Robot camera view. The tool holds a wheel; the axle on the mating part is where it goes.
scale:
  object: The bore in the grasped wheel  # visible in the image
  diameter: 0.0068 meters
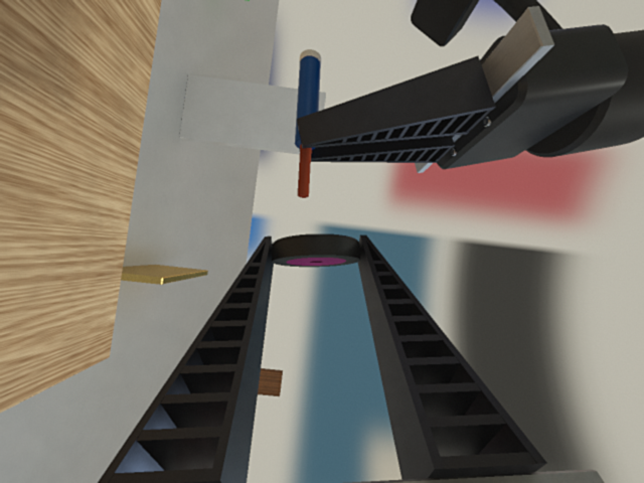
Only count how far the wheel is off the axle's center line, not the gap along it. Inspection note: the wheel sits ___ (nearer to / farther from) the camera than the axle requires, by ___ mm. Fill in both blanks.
Nearer to, 7 mm
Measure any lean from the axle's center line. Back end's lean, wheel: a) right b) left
a
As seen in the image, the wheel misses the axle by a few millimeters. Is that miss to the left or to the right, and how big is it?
To the right, 8 mm
